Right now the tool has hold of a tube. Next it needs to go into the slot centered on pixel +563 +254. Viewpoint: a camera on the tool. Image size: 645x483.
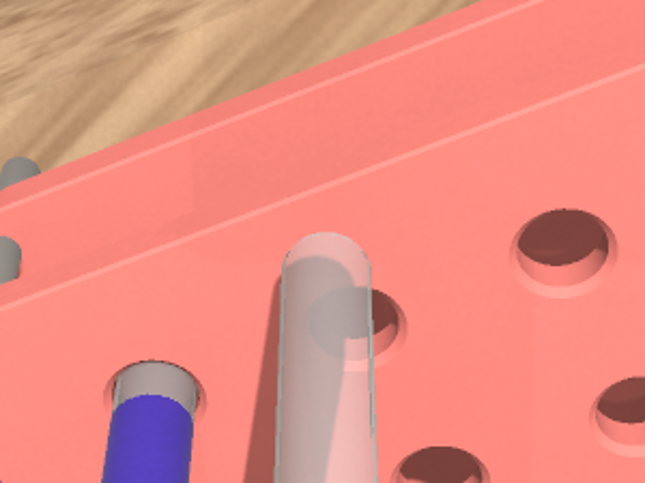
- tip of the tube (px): [326, 265]
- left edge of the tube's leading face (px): [286, 269]
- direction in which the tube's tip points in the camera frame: [0.00, -0.49, 0.87]
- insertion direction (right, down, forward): [0.00, -0.49, 0.87]
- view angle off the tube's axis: 35°
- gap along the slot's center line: 7.3 mm
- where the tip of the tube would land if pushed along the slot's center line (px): [326, 225]
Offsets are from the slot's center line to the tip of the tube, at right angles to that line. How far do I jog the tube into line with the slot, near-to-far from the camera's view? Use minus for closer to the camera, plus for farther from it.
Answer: +6.4 mm
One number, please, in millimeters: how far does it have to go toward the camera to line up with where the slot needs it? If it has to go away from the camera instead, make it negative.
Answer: -6.4 mm
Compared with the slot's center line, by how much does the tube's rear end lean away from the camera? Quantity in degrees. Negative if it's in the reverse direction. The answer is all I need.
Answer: 0
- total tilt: 0°
